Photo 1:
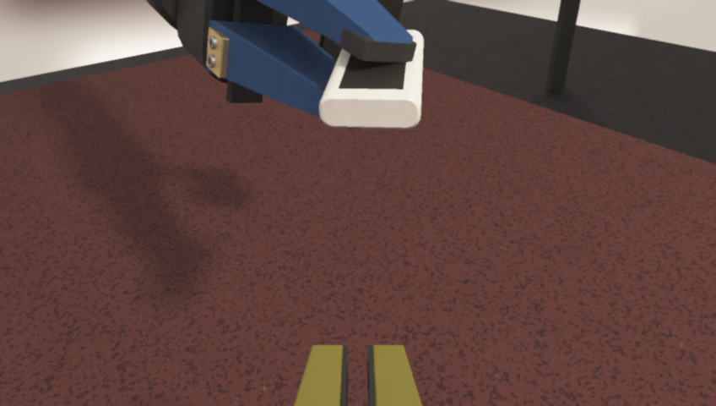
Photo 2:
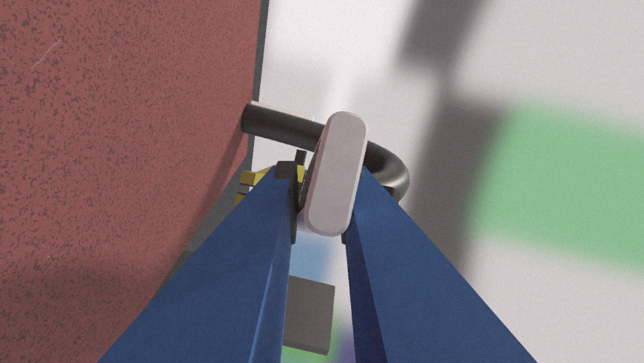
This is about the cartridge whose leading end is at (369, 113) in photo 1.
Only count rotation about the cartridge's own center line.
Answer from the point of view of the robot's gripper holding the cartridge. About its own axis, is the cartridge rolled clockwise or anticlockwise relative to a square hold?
Clockwise
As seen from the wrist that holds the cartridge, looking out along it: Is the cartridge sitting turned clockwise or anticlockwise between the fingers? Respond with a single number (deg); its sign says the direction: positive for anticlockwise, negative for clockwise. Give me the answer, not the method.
-14
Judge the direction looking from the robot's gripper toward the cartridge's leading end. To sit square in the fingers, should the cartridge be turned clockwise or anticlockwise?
Anticlockwise
